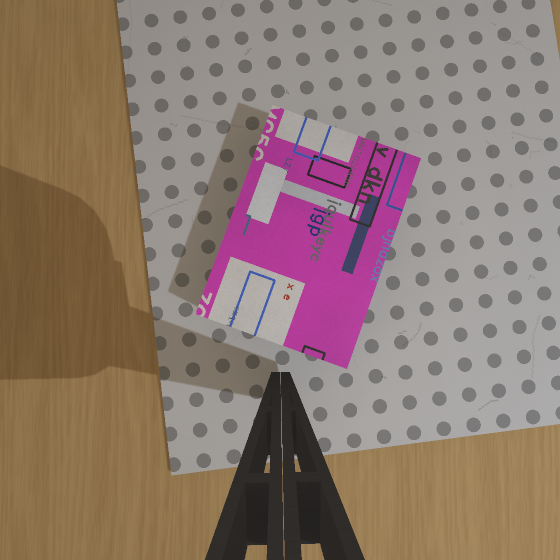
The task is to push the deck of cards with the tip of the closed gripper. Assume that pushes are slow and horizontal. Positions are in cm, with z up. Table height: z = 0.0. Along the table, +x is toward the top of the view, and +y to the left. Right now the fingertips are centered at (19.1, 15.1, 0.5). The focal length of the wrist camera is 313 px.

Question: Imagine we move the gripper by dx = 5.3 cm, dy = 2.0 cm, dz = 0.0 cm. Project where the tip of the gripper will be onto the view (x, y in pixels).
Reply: (235, 267)

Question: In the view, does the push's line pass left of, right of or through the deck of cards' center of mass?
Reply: Left of it

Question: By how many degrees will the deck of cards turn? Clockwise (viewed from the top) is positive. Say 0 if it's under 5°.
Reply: 29
